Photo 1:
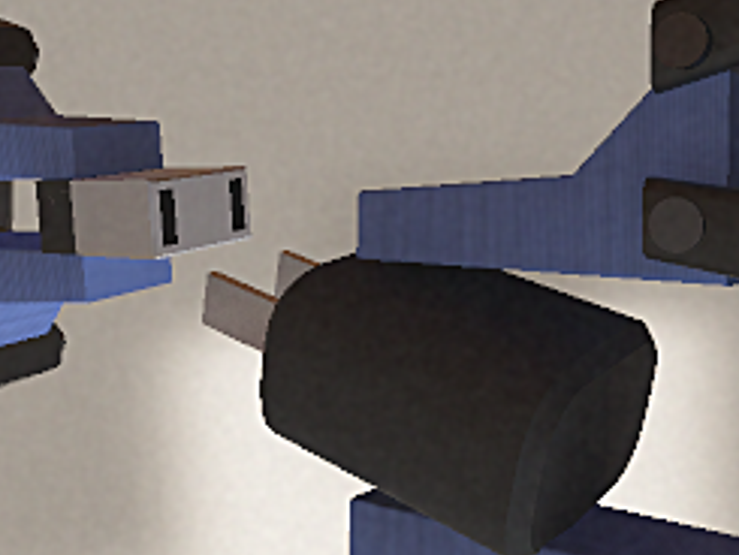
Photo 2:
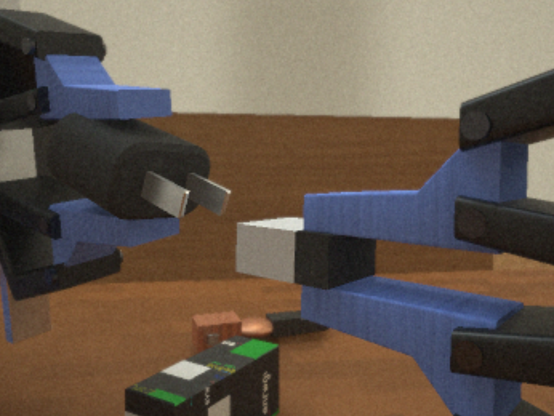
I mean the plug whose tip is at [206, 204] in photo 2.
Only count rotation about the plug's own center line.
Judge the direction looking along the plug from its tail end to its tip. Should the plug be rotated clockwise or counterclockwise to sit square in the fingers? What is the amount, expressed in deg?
Clockwise, 9°
